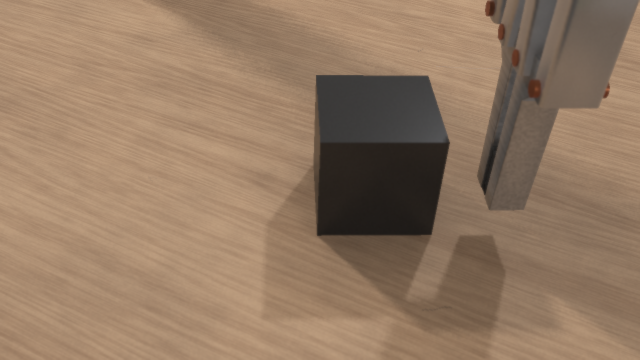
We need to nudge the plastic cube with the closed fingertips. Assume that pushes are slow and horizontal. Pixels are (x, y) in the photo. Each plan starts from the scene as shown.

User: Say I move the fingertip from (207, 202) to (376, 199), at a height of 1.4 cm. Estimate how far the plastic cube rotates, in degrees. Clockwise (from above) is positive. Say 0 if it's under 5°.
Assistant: -23

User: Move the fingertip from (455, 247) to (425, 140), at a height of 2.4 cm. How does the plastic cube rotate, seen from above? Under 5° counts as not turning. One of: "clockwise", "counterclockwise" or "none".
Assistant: counterclockwise

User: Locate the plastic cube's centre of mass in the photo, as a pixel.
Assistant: (373, 154)

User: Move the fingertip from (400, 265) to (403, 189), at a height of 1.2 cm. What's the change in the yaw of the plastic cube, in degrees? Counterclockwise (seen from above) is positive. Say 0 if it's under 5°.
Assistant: 16

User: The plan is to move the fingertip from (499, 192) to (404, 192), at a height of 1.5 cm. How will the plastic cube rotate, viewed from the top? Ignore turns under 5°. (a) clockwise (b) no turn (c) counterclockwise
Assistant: a

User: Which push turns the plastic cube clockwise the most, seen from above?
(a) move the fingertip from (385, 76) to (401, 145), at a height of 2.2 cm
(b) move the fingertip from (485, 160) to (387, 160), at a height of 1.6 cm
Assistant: (a)

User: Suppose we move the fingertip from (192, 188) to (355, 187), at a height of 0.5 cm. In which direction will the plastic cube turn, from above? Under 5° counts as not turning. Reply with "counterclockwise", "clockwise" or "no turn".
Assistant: no turn

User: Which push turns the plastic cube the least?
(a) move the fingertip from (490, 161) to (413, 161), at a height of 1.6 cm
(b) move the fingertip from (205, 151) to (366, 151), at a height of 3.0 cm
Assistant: (a)
